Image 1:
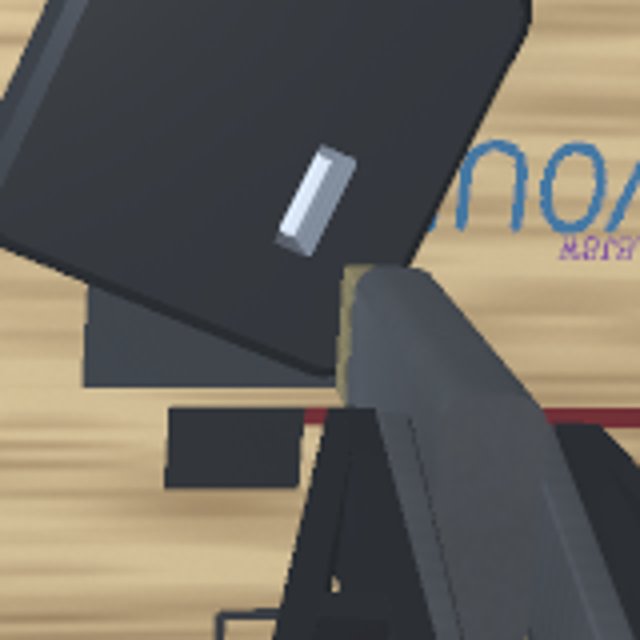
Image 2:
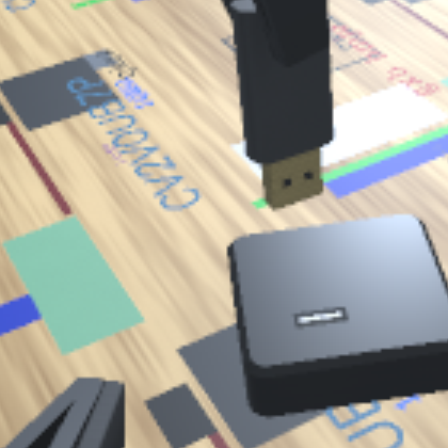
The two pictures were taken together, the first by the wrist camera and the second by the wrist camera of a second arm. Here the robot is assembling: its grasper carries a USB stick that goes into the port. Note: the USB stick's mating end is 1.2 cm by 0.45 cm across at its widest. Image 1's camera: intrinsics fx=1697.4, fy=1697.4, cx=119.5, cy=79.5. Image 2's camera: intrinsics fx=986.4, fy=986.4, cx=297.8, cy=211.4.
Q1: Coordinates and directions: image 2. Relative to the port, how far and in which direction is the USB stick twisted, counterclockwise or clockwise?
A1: It's twisted 22° counterclockwise.
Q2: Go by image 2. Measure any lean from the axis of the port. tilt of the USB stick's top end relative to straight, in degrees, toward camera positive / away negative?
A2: -6°
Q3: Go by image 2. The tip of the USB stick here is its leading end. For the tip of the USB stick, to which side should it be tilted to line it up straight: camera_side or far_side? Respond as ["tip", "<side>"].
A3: ["tip", "far_side"]
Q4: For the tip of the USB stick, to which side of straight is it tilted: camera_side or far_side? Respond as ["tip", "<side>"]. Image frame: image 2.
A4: ["tip", "camera_side"]
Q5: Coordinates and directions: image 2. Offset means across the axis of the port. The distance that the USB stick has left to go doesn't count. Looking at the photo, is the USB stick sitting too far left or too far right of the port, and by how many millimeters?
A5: Too far left, 4 mm
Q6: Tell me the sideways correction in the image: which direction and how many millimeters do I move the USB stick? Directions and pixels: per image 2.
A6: Right, 4 mm
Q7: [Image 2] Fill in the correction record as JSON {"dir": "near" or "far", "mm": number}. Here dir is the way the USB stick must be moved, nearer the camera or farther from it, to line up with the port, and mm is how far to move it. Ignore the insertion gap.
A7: {"dir": "near", "mm": 2}
